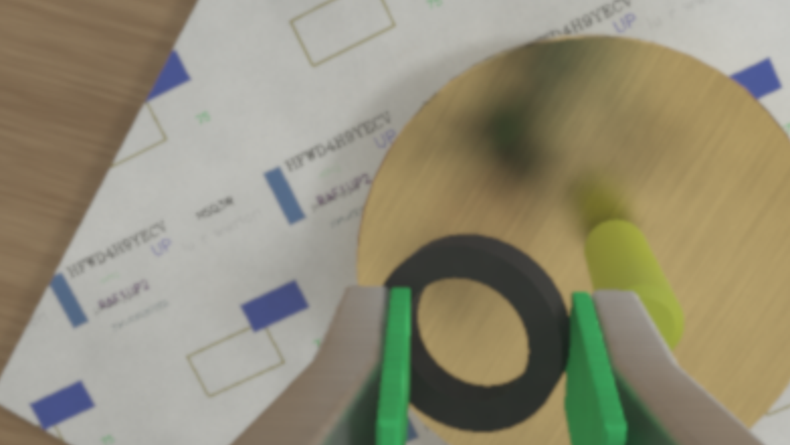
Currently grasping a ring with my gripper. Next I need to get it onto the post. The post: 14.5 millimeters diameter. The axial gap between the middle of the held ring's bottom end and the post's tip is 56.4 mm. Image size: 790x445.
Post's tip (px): (644, 326)
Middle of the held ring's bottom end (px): (477, 325)
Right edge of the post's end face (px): (674, 327)
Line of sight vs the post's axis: 18°
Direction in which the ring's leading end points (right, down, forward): [0.36, -0.28, 0.89]
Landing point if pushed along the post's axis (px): (489, 231)
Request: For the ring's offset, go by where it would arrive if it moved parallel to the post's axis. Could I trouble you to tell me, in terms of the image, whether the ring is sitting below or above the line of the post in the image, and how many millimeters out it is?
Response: Above, 16.9 mm
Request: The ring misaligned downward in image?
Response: No
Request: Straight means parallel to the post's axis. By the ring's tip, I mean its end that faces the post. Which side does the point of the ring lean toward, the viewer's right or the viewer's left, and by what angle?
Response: The viewer's right, 17°
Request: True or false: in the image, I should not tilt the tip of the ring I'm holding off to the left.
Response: False
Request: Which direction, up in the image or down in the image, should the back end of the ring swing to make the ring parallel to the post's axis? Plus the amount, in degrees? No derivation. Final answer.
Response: Up, 6°
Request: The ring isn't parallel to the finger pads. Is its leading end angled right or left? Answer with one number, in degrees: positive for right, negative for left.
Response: 21
